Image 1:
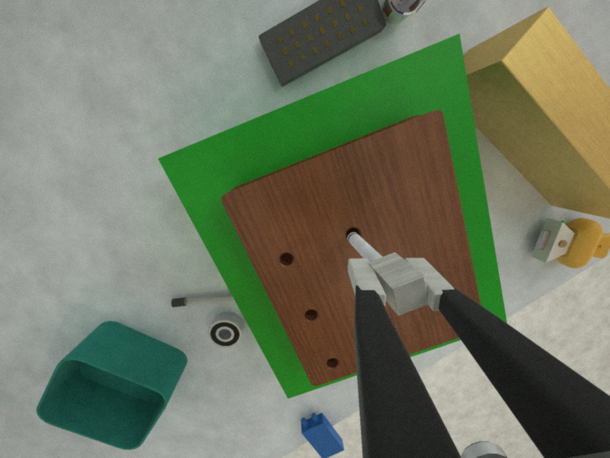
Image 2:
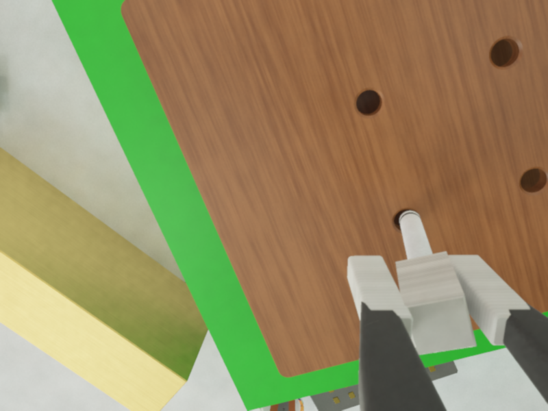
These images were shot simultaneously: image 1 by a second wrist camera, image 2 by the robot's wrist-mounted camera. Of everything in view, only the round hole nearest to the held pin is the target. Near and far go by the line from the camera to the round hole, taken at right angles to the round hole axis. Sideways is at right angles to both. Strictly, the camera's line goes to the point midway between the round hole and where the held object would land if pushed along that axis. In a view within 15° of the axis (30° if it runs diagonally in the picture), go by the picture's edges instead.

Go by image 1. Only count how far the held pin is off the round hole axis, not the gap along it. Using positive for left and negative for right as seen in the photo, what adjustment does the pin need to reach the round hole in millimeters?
-1 mm
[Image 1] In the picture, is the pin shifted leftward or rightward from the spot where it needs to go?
It's shifted leftward.
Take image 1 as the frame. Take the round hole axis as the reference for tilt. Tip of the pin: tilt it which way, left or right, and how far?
5° to the right
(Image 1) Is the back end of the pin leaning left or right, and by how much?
Right, 5°
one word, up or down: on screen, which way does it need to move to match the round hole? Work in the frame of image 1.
up
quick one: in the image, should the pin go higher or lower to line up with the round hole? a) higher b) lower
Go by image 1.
a
